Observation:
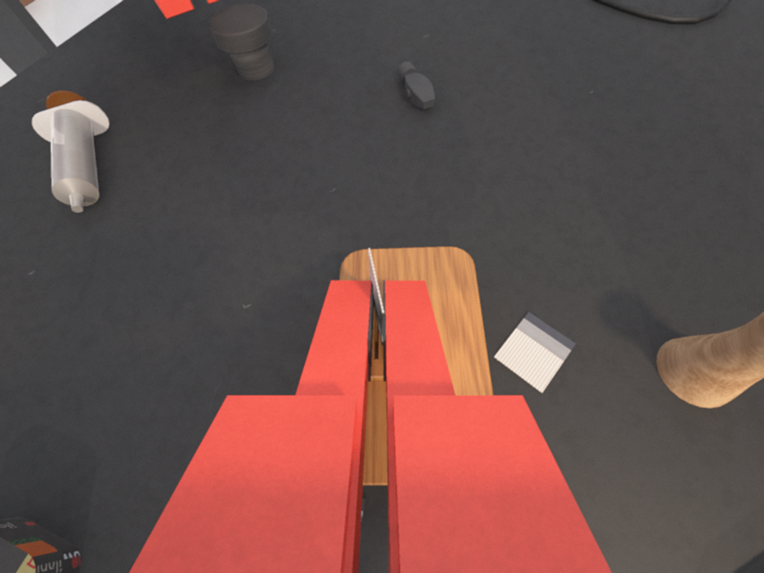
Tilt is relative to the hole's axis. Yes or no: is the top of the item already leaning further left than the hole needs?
no
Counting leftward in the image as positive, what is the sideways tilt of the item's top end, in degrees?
-4°
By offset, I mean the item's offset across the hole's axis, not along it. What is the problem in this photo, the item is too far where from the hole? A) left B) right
B
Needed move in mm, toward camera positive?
3.8 mm
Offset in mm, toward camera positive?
-3.8 mm
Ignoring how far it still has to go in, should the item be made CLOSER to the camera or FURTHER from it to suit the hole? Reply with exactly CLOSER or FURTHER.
CLOSER
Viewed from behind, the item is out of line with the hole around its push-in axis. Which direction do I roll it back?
Clockwise
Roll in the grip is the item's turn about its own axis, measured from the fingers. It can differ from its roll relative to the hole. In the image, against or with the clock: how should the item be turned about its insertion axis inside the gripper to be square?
with the clock
